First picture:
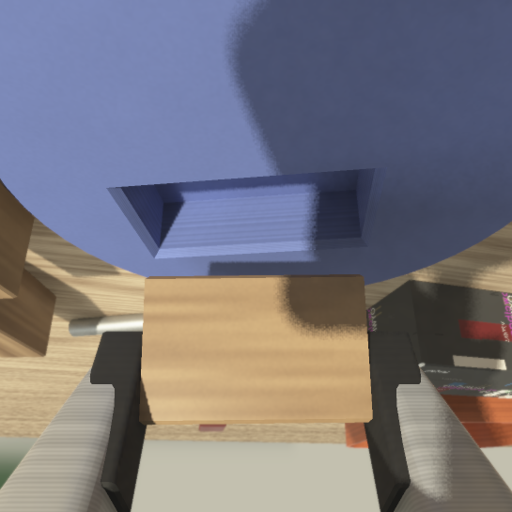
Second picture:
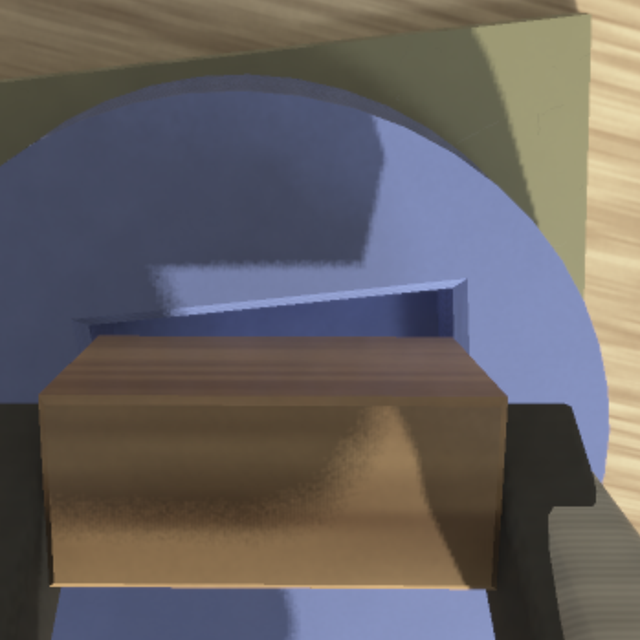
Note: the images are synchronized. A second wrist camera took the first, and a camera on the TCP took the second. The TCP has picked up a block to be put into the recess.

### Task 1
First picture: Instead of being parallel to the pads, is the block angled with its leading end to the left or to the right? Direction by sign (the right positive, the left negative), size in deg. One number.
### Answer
-1
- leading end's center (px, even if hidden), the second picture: (275, 410)
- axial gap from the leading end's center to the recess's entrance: 11.7 mm
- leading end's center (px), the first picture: (254, 285)
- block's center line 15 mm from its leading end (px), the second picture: (273, 457)
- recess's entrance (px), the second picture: (279, 397)
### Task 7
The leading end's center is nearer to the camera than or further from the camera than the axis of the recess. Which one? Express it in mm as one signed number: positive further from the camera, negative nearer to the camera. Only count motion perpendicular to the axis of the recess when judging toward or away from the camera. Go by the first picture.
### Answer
4.2
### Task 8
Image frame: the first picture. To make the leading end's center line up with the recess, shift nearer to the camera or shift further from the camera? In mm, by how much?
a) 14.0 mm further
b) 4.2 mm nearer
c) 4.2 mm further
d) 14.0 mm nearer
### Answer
b
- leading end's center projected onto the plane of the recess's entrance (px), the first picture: (254, 232)
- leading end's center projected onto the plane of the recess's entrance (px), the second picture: (275, 366)
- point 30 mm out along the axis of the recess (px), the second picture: (280, 543)
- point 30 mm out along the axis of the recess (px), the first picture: (251, 376)
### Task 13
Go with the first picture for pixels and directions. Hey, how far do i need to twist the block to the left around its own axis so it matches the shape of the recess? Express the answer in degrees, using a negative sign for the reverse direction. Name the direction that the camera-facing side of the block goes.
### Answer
6
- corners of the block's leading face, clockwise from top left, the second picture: (105, 340), (445, 341), (439, 478), (111, 476)
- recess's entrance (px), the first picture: (251, 220)
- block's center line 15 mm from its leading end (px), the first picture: (255, 366)
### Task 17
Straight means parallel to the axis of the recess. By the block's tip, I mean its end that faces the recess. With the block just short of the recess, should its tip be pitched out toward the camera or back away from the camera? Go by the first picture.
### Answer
Back away from the camera
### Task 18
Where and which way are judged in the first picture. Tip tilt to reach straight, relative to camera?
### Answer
11° away from the camera.
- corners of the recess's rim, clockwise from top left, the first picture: (118, 192), (376, 173), (361, 243), (158, 255)
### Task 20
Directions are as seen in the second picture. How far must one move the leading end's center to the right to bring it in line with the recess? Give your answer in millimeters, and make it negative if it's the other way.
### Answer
0.5
